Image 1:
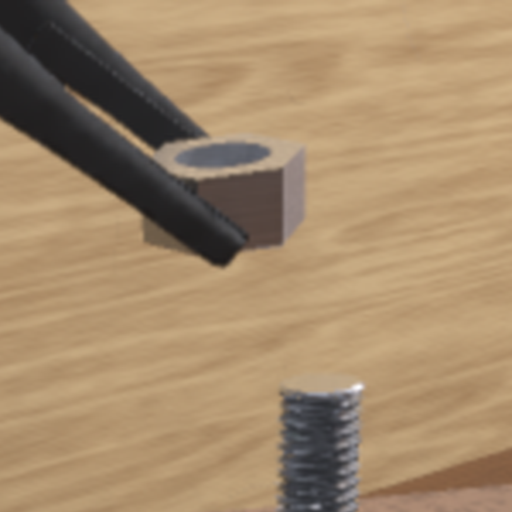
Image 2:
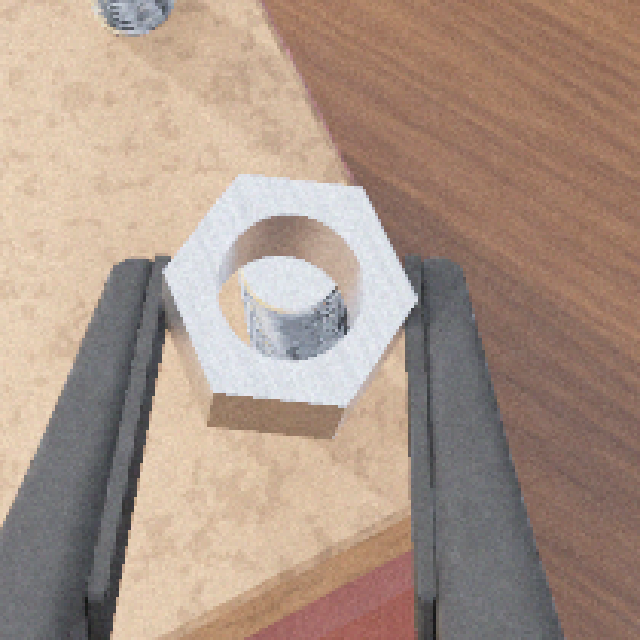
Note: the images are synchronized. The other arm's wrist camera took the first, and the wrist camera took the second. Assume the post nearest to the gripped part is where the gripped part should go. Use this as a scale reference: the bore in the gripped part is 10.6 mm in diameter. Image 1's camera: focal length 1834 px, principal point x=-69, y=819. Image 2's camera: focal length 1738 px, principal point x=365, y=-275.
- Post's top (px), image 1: x=321, y=382
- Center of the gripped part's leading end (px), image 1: x=224, y=232
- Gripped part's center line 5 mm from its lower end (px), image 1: x=223, y=187
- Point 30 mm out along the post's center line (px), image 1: x=329, y=102
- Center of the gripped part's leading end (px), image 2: x=280, y=324
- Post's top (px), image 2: x=293, y=257
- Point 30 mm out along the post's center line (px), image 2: x=279, y=109
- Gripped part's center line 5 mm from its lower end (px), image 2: x=286, y=302
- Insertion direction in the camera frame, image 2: [0.00, 0.61, 0.80]
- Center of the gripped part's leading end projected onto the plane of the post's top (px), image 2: x=288, y=390
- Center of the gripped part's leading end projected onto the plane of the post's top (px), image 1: x=223, y=380
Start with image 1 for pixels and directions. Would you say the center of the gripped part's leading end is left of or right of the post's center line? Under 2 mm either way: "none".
Left
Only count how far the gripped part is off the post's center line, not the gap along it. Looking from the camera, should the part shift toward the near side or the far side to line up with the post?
Near side
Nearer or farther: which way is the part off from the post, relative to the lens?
Farther
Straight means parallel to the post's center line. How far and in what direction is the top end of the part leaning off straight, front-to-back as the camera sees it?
7.2° toward the camera
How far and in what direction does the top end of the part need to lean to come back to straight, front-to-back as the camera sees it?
7.2° away from the camera
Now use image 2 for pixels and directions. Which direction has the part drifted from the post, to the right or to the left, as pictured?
It has drifted to the left.
